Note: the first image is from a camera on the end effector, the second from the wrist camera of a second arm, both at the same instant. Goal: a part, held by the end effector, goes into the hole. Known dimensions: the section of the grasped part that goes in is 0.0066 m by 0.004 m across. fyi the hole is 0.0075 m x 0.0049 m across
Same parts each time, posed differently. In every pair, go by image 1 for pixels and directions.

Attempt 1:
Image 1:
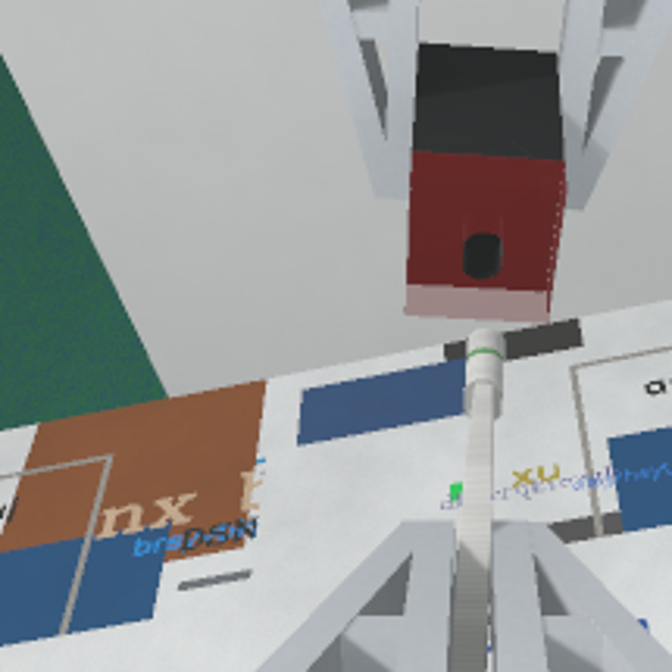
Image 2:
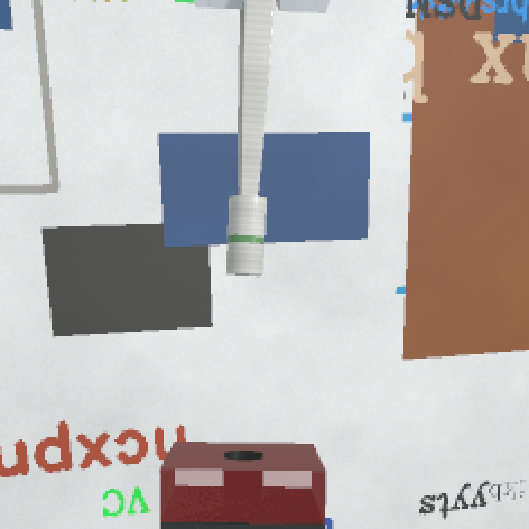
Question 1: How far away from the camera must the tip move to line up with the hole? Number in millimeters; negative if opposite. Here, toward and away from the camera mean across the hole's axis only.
4.4
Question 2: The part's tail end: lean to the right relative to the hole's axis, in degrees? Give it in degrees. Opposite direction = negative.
-2.2
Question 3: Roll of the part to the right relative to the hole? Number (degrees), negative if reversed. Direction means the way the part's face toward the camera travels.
-3.4
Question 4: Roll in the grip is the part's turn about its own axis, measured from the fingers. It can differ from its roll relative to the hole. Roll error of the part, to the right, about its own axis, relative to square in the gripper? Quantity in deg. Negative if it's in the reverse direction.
0.0
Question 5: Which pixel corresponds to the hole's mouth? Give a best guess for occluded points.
(482, 256)
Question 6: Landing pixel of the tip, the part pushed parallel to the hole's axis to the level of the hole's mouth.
(485, 228)

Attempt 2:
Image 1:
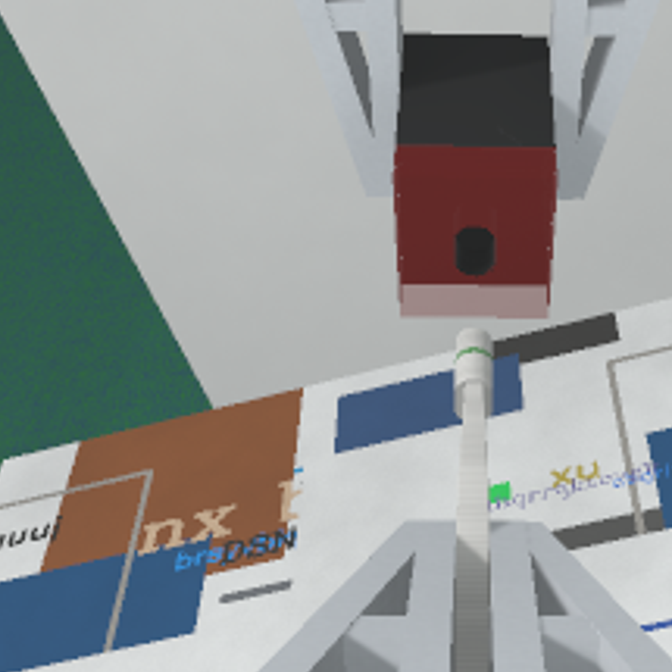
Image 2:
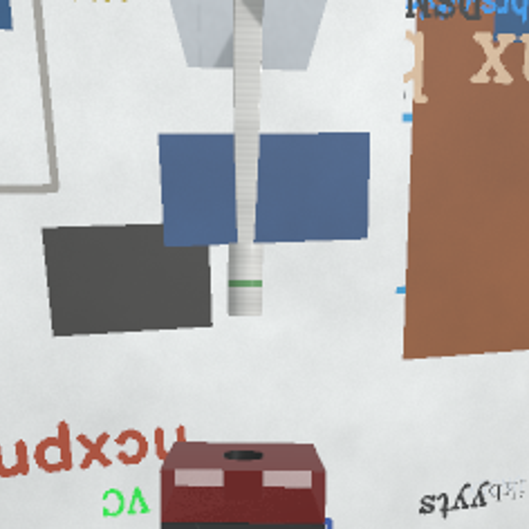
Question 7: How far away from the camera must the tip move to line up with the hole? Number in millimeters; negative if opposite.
0.0
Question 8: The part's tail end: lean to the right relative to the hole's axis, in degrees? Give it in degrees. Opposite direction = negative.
0.0
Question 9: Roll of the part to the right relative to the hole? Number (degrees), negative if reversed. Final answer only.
0.0
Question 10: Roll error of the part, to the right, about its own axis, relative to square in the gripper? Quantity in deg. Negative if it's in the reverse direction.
0.0
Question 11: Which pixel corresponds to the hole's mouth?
(474, 251)
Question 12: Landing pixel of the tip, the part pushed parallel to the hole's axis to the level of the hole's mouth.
(474, 251)
